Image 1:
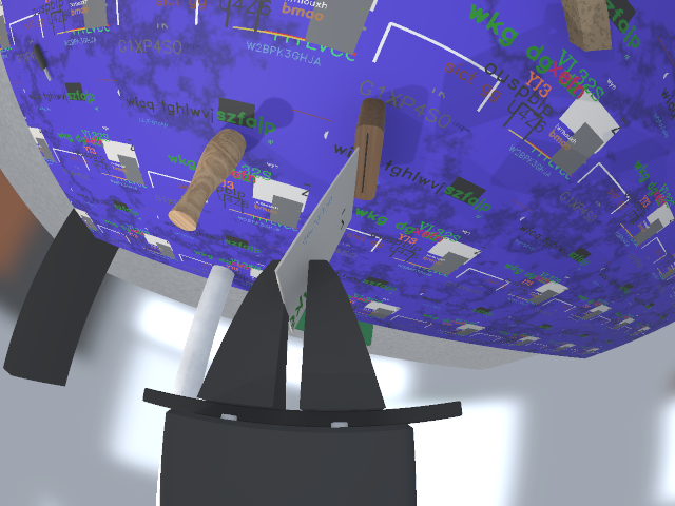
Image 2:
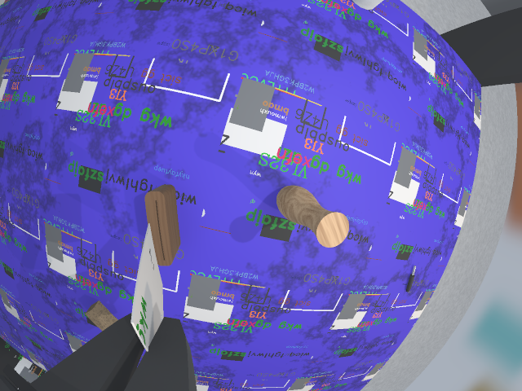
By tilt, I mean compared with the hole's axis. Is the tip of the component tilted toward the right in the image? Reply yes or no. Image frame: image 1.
yes
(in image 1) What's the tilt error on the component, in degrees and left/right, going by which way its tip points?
12.7° right
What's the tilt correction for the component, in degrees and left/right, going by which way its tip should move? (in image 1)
12.7° left
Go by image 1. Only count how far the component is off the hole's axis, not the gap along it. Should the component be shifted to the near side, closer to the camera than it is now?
No
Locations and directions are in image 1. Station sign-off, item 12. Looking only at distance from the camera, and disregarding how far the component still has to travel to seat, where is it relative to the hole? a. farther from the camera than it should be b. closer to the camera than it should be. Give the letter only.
b
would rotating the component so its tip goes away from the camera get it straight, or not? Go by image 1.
no
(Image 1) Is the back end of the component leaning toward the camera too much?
Yes
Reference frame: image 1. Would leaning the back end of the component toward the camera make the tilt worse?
Yes
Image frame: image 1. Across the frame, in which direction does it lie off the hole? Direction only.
left
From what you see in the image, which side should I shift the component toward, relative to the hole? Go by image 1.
The right
